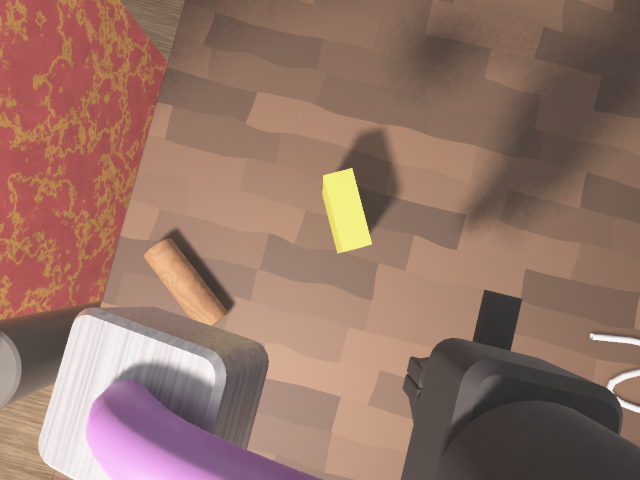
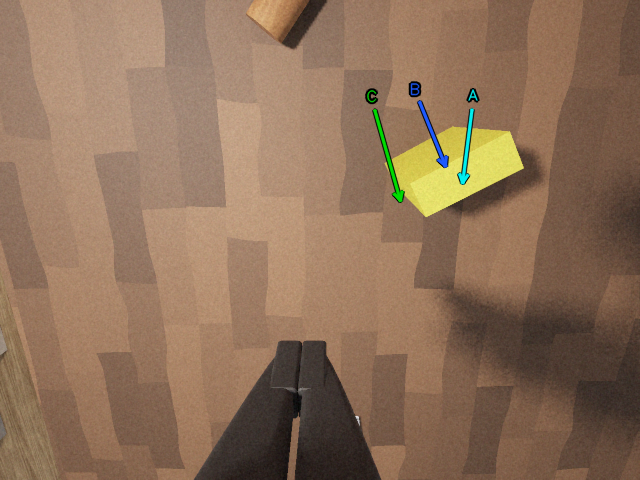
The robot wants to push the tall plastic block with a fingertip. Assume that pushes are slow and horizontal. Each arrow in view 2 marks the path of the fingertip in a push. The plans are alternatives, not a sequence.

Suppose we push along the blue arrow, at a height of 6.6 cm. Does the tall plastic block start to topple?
Yes.

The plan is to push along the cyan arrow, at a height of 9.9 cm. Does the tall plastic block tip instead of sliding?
Yes
